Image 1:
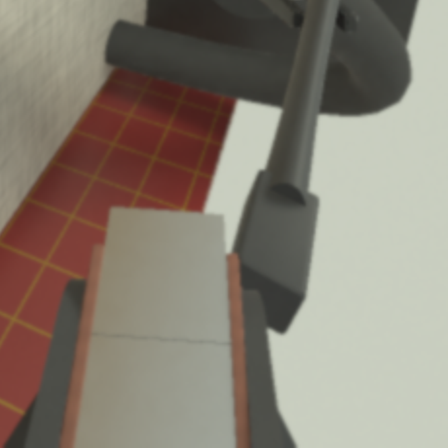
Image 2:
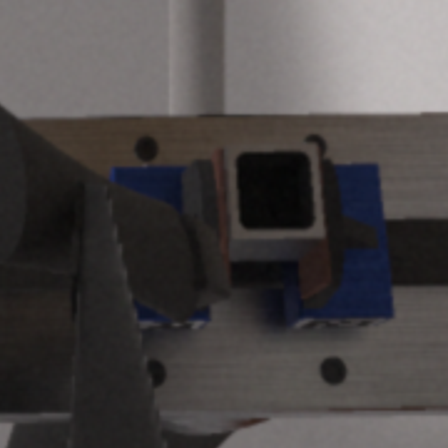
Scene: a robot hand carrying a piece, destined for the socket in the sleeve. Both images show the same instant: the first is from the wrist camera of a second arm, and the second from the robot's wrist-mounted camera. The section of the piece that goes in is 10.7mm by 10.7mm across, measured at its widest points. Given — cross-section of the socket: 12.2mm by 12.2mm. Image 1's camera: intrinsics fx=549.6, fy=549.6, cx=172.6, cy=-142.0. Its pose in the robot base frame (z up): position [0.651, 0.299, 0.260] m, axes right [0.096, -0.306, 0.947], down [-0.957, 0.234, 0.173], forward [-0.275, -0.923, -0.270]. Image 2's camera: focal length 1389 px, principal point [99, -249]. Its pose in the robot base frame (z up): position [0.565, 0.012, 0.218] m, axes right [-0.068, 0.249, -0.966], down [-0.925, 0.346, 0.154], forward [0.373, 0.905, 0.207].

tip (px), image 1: [260, 299]
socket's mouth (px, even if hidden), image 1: [165, 249]
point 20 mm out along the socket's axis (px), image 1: [171, 127]
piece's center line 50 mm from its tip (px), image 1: [308, 70]
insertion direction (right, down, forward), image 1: [-0.04, 0.36, -0.93]
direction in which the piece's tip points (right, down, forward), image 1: [-0.36, 0.32, -0.88]
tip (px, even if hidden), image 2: [191, 271]
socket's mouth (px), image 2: [275, 190]
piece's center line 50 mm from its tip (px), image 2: [94, 225]
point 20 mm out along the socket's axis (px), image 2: [293, 166]
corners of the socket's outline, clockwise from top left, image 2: [234, 151], [310, 150], [316, 229], [239, 230]
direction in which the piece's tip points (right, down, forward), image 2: [0.30, 0.43, 0.85]
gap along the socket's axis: 2.0 mm
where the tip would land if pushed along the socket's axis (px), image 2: [190, 272]
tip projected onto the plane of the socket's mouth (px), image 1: [261, 314]

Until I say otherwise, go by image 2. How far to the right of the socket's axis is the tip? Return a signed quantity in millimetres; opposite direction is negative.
-13.9

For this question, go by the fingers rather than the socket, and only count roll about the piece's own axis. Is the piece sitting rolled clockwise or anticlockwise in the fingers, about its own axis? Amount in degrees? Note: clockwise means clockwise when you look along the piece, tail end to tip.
anticlockwise, 11°

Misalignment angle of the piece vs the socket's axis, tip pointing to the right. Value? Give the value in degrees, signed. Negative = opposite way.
19

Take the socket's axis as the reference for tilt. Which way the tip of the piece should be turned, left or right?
It should be turned to the left.

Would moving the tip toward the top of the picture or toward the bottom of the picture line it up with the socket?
up

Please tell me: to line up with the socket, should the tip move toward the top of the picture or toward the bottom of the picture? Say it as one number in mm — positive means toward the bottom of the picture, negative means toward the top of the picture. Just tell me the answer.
-12.5

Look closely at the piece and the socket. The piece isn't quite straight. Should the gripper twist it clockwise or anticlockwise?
clockwise
